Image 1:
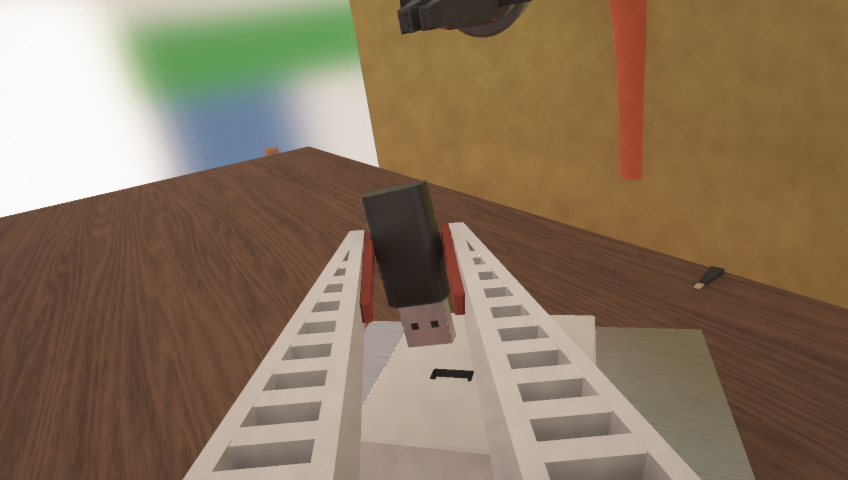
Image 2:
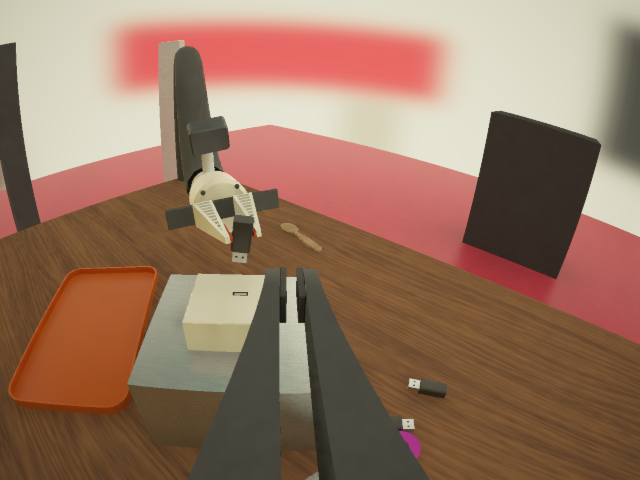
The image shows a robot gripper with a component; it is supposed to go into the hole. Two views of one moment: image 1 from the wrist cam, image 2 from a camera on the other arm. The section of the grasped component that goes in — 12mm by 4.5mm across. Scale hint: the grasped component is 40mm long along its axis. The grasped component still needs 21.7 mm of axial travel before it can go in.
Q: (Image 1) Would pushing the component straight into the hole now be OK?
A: No. Tilt the component's top 5° to the right and 9° nearer to the camera, pivoting on its lower end. Twist it 2° clockwise, as seen from its top. Shift the component 3.9 mm to the right and 15.0 mm further from the camera. Then push it straight in.
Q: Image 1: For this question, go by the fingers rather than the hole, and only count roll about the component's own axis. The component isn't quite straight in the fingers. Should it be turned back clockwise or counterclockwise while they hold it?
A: It should be turned back counterclockwise, 19 degrees.
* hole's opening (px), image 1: (451, 374)
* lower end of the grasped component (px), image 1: (432, 342)
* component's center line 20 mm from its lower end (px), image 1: (413, 268)
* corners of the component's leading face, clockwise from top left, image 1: (413, 340), (456, 335), (452, 343), (408, 348)
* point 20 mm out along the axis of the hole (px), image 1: (443, 316)
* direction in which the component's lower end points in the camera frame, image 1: [0.24, 0.95, 0.21]
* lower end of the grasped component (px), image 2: (239, 260)
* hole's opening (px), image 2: (240, 293)
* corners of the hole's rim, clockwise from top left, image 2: (232, 291), (248, 292), (247, 295), (232, 295)
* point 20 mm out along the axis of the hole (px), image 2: (239, 273)
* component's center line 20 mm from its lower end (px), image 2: (241, 241)
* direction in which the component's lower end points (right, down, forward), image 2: [-0.21, 0.81, 0.55]
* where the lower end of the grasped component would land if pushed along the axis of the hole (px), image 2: (240, 282)
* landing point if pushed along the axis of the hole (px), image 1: (443, 410)
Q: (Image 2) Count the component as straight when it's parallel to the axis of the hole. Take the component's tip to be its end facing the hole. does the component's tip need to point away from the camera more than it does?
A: no
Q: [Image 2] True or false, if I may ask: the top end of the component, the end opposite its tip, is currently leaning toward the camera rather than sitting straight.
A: True
